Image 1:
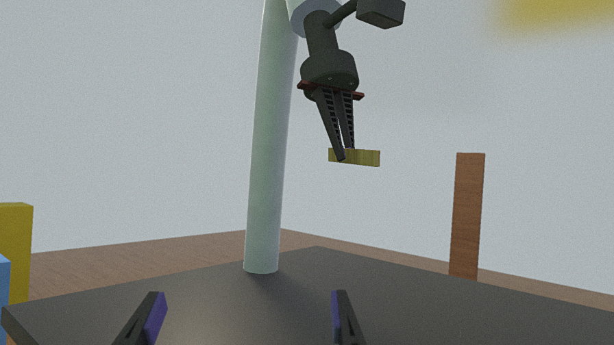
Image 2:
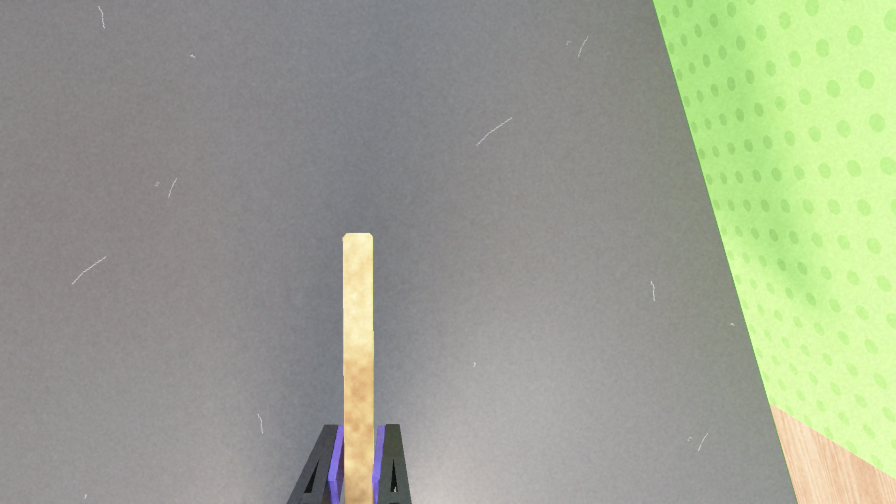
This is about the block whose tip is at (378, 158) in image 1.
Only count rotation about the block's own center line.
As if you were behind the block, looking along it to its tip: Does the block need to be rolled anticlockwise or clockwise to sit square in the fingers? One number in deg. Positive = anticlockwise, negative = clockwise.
+6.5
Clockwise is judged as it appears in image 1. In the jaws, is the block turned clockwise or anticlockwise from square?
Anticlockwise
